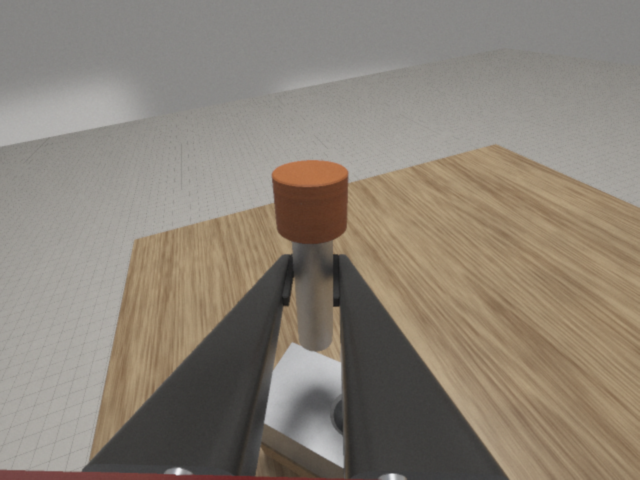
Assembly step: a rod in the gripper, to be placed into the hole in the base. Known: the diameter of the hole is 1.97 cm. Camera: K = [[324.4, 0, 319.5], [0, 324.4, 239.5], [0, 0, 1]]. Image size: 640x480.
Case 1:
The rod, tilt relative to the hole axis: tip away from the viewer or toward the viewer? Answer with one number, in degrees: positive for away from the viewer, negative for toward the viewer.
-7
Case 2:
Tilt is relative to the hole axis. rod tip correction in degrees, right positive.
6
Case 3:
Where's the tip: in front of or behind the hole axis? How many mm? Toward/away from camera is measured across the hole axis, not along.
Behind, 19 mm
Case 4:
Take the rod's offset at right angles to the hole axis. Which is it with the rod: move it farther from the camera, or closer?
Move it closer to the camera, 19 mm.
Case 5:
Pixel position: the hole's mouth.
(352, 413)
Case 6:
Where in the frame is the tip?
(315, 340)
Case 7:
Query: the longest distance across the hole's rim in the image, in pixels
41 px
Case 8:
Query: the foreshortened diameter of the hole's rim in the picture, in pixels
39 px
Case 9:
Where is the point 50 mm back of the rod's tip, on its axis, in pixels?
(312, 253)
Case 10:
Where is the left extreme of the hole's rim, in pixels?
(333, 416)
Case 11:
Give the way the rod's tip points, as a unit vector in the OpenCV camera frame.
[0.02, 0.86, 0.51]
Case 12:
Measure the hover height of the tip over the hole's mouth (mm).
38 mm
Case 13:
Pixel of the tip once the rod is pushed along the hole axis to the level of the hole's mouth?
(323, 381)
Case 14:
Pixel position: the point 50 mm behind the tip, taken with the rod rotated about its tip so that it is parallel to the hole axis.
(301, 263)
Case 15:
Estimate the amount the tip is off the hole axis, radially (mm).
23 mm
